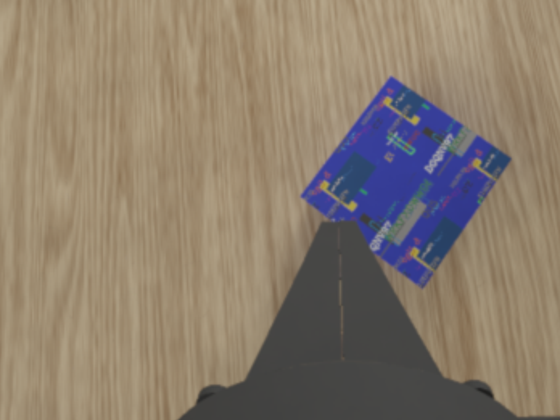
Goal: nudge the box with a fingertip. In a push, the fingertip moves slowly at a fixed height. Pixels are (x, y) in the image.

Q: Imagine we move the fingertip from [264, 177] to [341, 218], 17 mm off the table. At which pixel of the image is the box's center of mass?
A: [396, 184]

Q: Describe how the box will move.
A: It slides, and turns counterclockwise by about 25° (seen from above).
